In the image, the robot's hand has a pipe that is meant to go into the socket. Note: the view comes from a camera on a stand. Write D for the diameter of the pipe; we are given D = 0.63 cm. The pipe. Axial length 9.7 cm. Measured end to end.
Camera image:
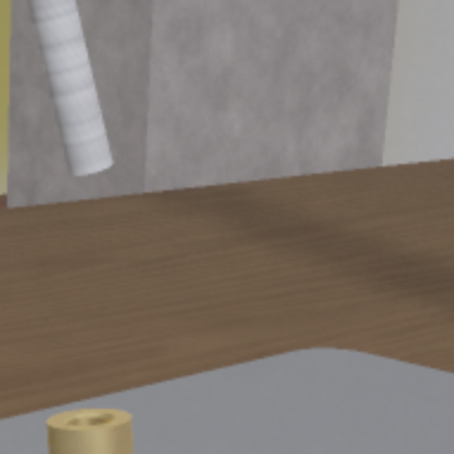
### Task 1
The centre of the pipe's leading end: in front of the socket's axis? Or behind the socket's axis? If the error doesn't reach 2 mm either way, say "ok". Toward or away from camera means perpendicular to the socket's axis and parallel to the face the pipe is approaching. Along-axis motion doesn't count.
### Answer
ok

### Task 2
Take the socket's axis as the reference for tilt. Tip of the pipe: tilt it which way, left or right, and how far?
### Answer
10° to the left

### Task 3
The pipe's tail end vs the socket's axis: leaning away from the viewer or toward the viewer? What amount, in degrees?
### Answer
Toward, 5°

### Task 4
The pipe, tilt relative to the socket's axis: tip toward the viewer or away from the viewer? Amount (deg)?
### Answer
Away, 5°

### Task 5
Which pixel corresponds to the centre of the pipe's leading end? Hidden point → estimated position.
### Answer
(90, 168)

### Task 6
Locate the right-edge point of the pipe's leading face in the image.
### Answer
(112, 163)

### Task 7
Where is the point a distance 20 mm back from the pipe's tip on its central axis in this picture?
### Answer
(54, 18)

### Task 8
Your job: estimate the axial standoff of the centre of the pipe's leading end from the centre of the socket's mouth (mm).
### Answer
34.7 mm

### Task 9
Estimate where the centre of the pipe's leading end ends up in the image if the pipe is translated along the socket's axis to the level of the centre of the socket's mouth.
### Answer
(105, 416)
